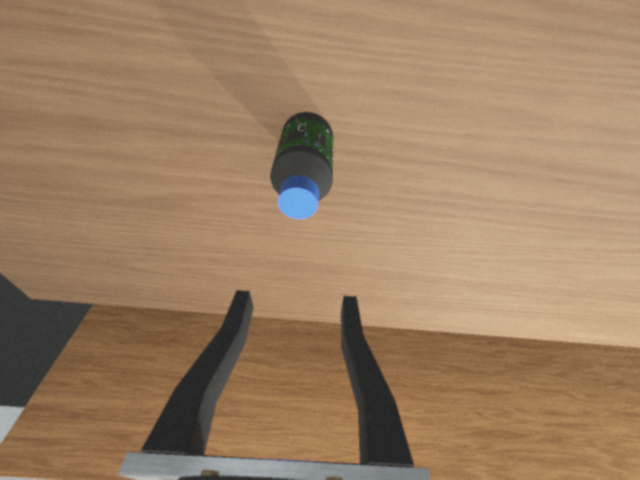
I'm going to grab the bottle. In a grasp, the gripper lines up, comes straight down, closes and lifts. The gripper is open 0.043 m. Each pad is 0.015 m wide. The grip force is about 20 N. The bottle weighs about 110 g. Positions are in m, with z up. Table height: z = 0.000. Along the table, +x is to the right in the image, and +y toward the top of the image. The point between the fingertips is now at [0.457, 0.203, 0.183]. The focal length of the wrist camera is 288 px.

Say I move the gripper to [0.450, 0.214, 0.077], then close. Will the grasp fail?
Yes.
